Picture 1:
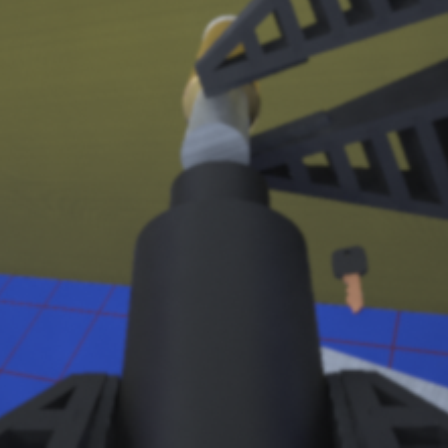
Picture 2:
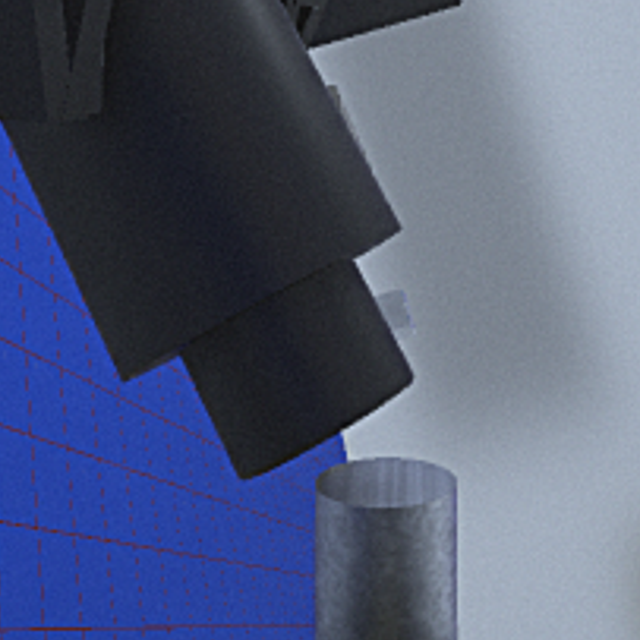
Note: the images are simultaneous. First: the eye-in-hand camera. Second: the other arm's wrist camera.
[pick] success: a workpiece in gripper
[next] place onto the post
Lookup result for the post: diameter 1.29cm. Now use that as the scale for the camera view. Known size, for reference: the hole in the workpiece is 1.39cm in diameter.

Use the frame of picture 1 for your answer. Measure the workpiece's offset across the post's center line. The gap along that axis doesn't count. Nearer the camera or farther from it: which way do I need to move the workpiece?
Nearer the camera.
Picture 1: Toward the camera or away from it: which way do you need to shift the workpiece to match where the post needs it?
Toward
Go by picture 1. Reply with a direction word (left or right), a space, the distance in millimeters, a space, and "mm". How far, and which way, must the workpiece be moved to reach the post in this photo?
left 1.6 mm
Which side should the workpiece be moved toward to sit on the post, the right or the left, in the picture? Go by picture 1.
left
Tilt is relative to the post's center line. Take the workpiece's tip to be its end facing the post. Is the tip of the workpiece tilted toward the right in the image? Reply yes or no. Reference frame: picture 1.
no
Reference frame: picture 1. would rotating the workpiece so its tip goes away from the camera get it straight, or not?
yes
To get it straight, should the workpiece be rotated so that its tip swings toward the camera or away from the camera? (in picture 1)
Away from the camera
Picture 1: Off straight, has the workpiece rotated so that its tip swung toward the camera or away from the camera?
Toward the camera
